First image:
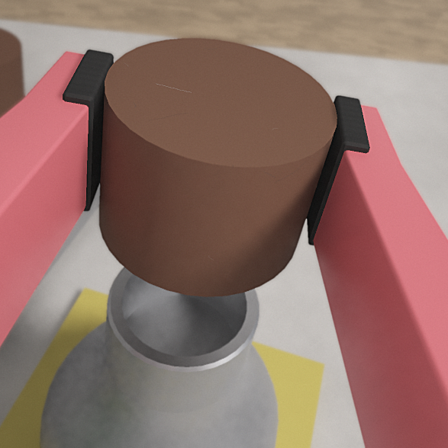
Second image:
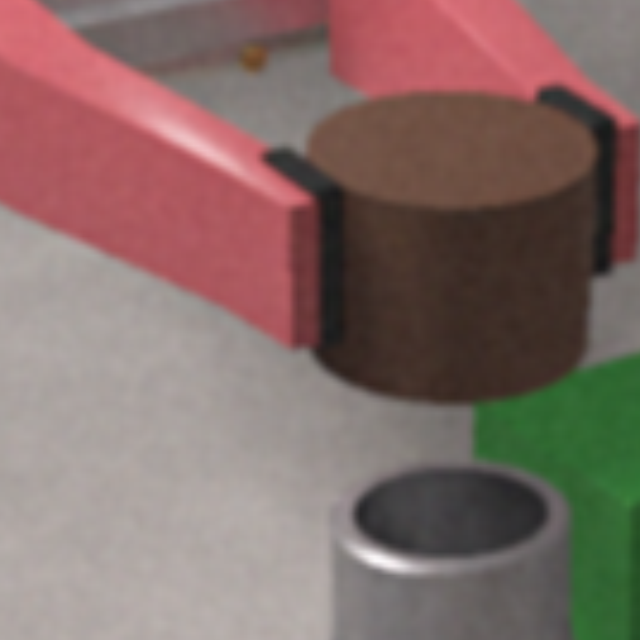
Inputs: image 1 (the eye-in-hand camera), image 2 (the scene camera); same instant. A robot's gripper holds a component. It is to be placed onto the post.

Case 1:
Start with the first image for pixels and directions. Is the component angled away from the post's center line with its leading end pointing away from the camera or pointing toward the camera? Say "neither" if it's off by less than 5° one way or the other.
neither
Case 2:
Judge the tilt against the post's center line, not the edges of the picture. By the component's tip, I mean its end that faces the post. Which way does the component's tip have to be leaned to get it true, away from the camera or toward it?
Away
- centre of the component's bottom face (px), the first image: (201,218)
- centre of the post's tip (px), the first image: (185,300)
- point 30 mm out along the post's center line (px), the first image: (202,214)
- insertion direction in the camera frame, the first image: [-0.21, 0.76, 0.62]
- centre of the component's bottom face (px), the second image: (448,340)
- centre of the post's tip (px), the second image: (450,512)
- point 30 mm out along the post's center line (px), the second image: (448,331)
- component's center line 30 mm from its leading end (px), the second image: (450,154)
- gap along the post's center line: 29 mm
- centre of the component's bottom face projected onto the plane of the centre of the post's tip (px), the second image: (450,512)
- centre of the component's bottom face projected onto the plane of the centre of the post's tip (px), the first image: (185,300)
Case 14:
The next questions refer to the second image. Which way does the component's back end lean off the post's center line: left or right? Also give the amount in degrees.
right, 1°
